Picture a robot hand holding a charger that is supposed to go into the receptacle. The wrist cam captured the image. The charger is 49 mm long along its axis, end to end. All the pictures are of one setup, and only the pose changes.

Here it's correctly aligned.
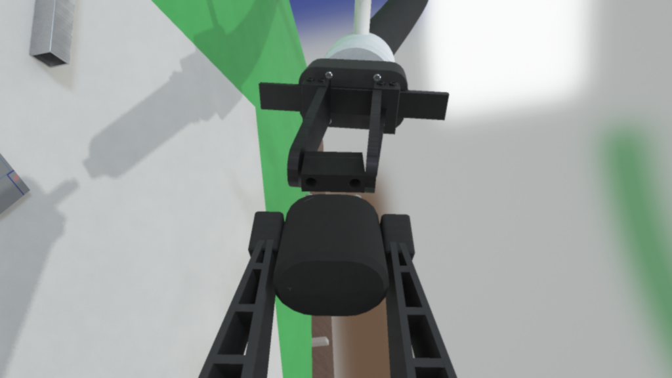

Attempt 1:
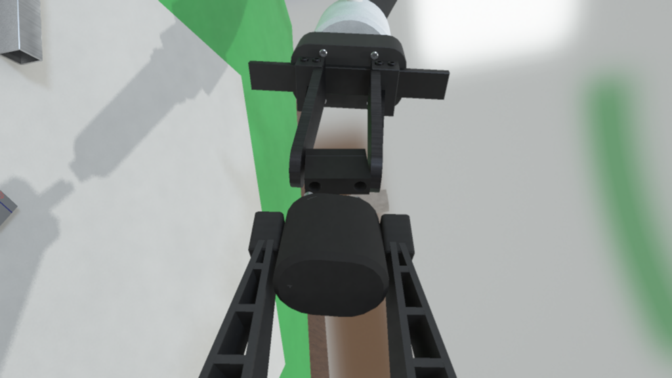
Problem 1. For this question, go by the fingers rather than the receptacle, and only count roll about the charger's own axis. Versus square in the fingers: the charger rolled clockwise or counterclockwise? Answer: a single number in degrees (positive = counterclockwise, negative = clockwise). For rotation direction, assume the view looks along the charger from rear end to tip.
-5

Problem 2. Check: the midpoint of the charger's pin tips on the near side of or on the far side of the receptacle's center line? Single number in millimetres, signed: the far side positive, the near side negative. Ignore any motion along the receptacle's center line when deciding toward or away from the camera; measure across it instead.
0.2

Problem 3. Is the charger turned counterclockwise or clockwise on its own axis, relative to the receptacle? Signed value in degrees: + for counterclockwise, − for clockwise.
-5

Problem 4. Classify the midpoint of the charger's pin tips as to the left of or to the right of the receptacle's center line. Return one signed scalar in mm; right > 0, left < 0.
-2.2
